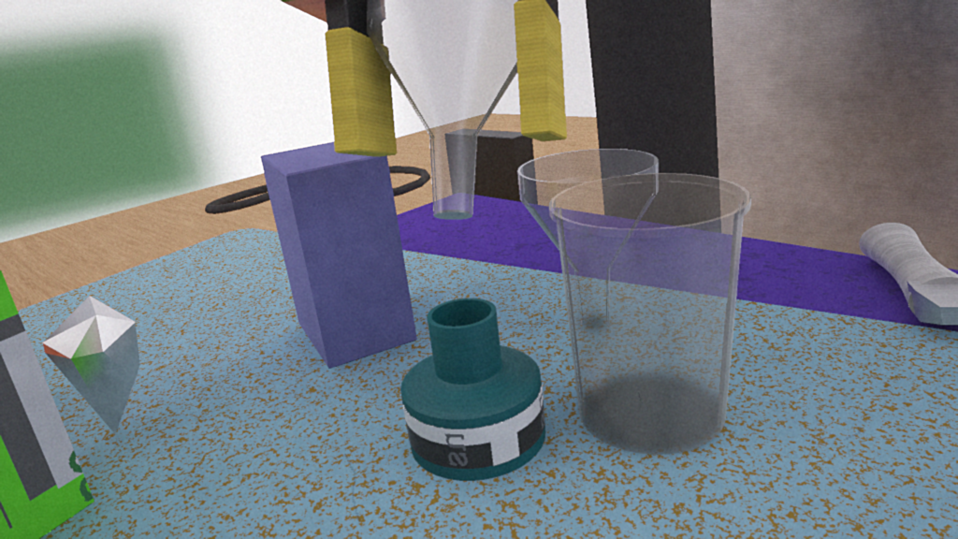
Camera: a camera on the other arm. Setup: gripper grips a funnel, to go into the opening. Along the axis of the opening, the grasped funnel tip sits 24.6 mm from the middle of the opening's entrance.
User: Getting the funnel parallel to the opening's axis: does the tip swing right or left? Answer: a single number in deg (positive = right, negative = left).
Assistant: 8

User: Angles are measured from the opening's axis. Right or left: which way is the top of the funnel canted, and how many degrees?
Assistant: Right, 8 degrees

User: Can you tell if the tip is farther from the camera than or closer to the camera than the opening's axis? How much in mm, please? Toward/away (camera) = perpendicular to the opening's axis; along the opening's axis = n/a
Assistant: Farther, 9.0 mm

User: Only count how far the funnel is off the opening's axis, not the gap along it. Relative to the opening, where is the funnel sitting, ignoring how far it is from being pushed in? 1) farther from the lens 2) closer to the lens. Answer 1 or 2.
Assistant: 1

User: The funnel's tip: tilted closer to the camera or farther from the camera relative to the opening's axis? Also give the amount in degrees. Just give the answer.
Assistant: Closer, 28°

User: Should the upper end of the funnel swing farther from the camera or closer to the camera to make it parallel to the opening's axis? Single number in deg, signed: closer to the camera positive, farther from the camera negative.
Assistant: 28

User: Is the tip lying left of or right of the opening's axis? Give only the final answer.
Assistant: Right

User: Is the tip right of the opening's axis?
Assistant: Yes

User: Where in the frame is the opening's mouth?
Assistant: (461, 312)

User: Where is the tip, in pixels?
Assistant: (453, 215)

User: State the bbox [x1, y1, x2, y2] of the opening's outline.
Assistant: [431, 299, 491, 326]

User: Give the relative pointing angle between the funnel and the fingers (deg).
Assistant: 13°

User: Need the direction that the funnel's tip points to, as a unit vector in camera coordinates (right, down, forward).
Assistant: [0.00, 0.99, -0.12]

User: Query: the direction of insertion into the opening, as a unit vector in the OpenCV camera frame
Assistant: [0.11, 0.92, 0.36]

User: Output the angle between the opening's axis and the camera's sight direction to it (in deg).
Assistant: 65°

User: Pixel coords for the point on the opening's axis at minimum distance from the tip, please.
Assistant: (449, 226)

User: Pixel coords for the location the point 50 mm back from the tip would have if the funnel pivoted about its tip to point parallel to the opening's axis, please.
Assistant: (427, 19)

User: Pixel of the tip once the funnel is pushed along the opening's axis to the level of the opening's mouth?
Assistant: (464, 298)

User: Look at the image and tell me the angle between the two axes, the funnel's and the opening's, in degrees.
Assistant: 29°
